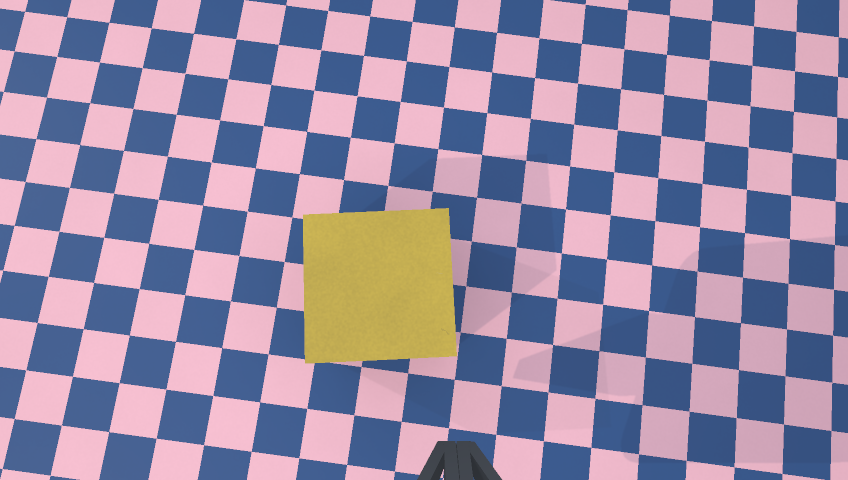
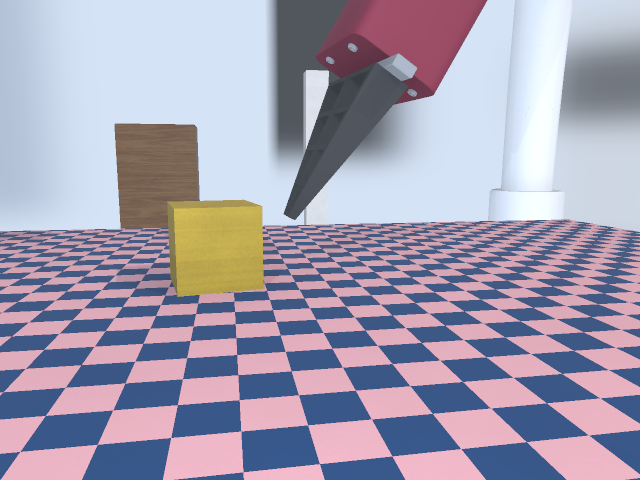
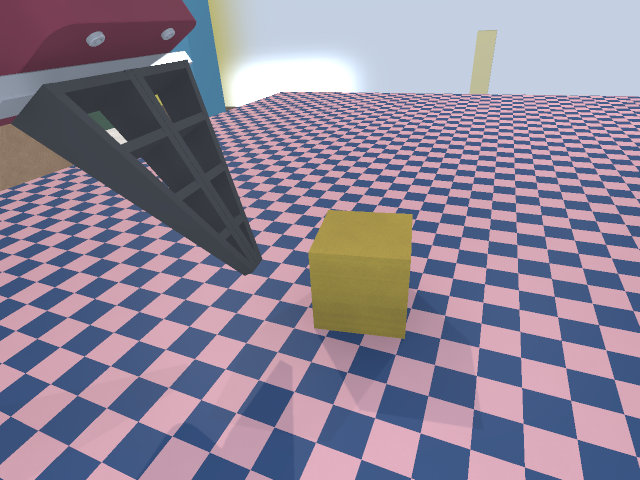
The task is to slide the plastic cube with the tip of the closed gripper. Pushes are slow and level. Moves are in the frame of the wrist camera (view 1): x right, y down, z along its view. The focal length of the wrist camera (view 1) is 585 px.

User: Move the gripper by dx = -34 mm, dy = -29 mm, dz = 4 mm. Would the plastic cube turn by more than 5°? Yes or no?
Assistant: Yes

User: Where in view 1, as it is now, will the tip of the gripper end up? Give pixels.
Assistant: (327, 332)
